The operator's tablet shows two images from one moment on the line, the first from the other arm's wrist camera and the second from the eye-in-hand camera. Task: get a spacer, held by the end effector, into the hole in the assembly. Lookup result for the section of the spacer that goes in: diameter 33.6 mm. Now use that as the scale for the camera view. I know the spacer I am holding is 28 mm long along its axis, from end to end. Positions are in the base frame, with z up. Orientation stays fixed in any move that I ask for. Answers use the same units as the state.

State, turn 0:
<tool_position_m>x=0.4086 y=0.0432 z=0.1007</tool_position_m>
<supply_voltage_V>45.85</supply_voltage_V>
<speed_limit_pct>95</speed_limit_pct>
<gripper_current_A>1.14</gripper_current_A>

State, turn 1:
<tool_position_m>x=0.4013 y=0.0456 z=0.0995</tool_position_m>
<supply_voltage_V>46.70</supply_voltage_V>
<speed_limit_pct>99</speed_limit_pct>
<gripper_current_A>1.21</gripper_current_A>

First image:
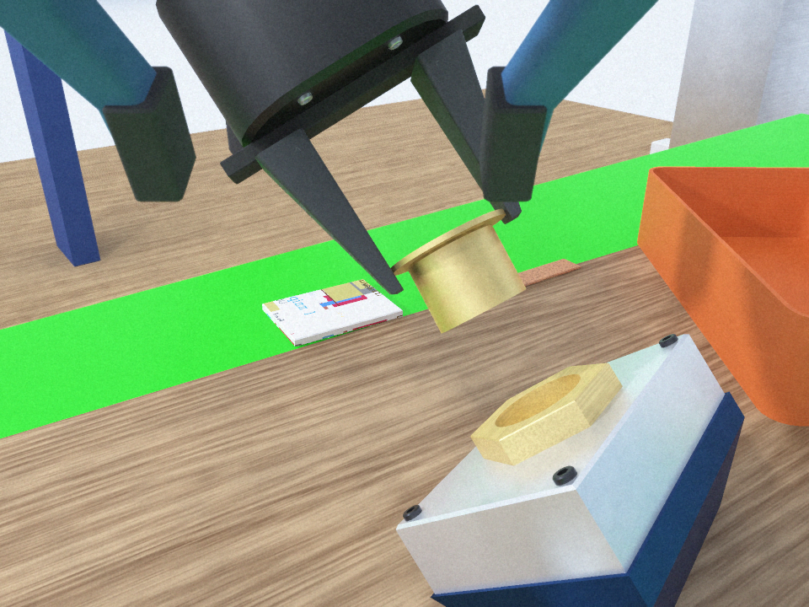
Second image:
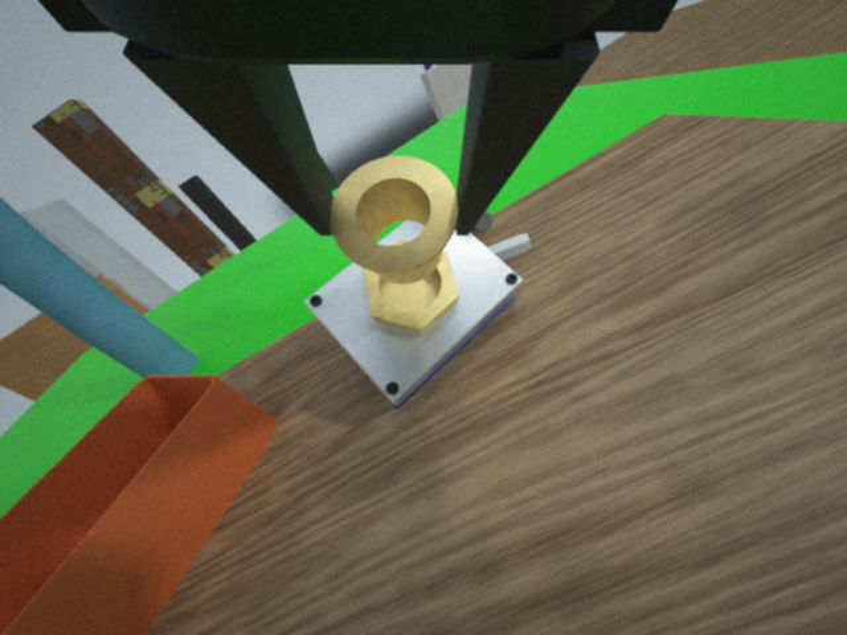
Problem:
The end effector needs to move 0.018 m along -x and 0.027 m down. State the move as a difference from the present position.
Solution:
x=-0.0180 y=0.0000 z=-0.0270
